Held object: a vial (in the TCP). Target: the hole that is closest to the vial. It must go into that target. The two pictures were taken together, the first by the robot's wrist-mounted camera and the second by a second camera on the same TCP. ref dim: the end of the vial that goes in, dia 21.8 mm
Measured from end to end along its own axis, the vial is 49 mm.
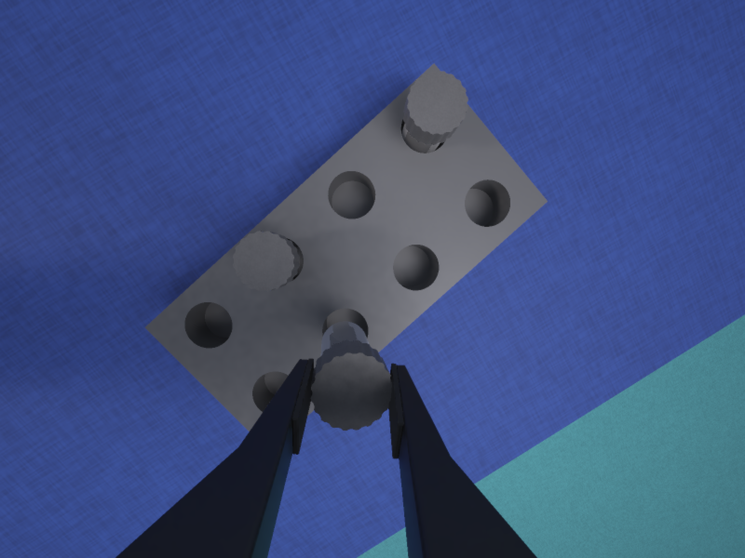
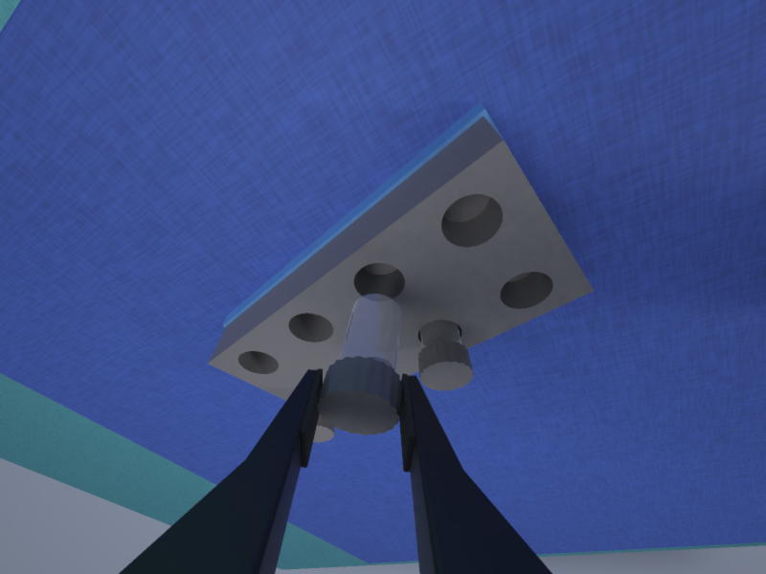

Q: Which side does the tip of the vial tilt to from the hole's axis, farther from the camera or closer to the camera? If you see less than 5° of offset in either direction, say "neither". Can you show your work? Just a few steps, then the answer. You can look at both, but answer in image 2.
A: If it were straight, the vial would be seen about 46° from end-on
It's seen about 44° from end-on
Its tail end leans 46 - 44 = 2° closer to the camera, so its tip points farther from the camera
Answer: neither
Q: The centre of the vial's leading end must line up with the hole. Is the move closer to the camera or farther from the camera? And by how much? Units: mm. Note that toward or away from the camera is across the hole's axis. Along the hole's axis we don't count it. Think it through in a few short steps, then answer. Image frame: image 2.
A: Image 2: tip at (377, 311), hole at (379, 283)
Image 1: tip at (344, 342), hole at (345, 331)
Let g be the gap along the axis, d the offset away from image 2's camera, and s the offset to the right in image 2
s ≈ -0.4 mm
In image 2 it looks 12.5 mm out along the axis: 0.66 g + 0.75 d = 12.5
In image 1 it looks 5.5 mm out along the axis: 0.24 g - 0.96 d + 0.17 s = 5.5
Solving: g = 19.9 mm, d = -0.8 mm
Answer: farther, 0.8 mm
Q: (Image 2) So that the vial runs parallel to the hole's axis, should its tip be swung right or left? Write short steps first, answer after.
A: Tip at (377, 311)
30 mm back along its center line: (366, 365)
If it were straight, that would be at (375, 369)
The difference has a component of 8.7 px left
At about 2.68 px/mm, that's 8.7 / 2.68 = 3.2 mm
Its tail end leans asin(3.2 / 30) = 6° that way, so its tip points right
Answer: left
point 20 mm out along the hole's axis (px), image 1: (343, 340)
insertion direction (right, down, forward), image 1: [-0.04, -0.07, 1.00]
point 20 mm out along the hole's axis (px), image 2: (378, 312)
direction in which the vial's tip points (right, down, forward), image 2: [0.12, -0.62, 0.78]
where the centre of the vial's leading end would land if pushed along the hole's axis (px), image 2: (378, 281)
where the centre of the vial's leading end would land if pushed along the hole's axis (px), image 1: (346, 332)
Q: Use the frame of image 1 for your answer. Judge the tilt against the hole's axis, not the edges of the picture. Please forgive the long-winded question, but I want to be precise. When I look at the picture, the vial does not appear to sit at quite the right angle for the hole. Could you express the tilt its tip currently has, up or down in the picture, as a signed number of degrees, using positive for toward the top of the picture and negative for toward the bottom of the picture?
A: +3°
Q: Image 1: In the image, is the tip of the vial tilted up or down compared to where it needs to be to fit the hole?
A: up
